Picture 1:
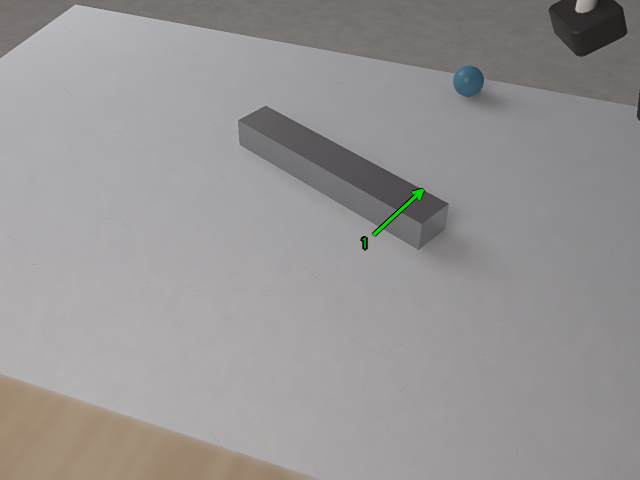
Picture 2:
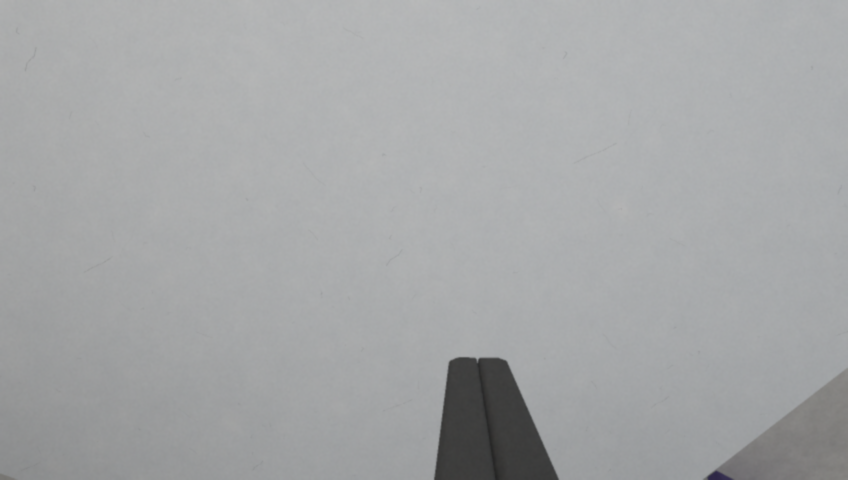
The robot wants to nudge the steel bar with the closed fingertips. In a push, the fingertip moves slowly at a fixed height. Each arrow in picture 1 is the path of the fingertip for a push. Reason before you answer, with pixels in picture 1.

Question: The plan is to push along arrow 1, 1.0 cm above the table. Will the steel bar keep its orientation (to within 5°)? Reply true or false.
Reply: Center of mass: (336, 171)
Path: (374, 234) to (422, 190)
Looking along the push, its line passes 8.2 cm right of the center of mass.
Pushing on the right turns it counterclockwise.
Answer: false
